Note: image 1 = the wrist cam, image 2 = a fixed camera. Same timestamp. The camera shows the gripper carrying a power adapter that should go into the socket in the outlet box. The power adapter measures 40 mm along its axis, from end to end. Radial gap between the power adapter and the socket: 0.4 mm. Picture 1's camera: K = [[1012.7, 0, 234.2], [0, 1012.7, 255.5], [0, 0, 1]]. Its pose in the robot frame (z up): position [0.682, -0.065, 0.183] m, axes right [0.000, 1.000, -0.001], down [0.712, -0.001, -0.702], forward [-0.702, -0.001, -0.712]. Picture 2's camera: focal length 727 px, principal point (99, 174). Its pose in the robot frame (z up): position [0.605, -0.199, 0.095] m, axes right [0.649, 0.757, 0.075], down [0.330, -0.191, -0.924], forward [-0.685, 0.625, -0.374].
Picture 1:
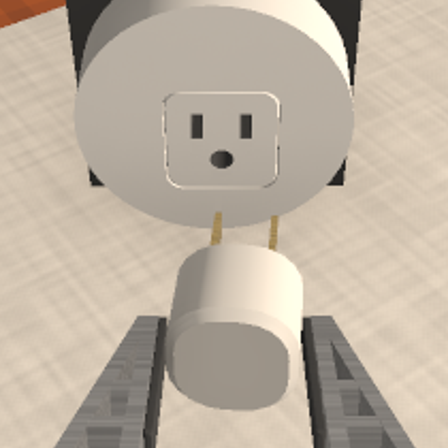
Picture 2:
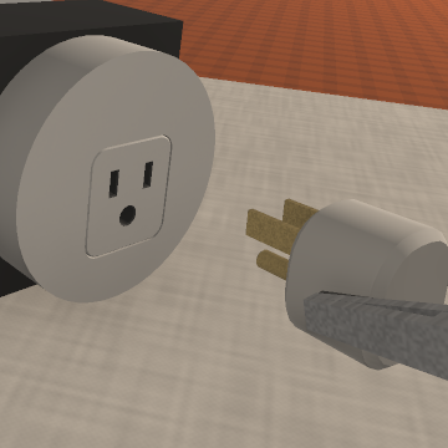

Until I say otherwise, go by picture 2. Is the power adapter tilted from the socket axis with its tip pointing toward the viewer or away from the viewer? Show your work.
Tip at (264, 235)
30 mm back along its center line: (373, 284)
If it were straight, that would be at (378, 290)
The difference has a component of 6.1 px toward the viewer
At about 1.84 px/mm, that's 6.1 / 1.84 = 3.3 mm
Its rear end leans asin(3.3 / 30) = 6° that way, so its tip points away from the viewer
So: away

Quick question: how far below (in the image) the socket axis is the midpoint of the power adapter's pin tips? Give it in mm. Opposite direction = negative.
-6.5
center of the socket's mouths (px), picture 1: (221, 142)
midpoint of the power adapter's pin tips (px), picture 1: (246, 240)
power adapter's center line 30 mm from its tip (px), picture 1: (235, 333)
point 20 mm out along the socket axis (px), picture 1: (220, 193)
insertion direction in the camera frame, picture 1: [0.00, -0.71, 0.70]
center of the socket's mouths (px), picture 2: (129, 196)
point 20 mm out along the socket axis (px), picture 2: (182, 223)
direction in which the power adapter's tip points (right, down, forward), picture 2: [-0.58, -0.28, 0.76]
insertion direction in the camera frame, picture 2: [-0.65, -0.33, 0.69]
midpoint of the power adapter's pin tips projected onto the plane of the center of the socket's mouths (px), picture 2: (146, 179)
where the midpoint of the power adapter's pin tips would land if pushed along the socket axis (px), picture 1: (245, 130)

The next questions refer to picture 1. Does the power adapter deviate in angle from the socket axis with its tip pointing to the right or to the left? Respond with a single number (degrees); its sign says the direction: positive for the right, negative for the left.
5
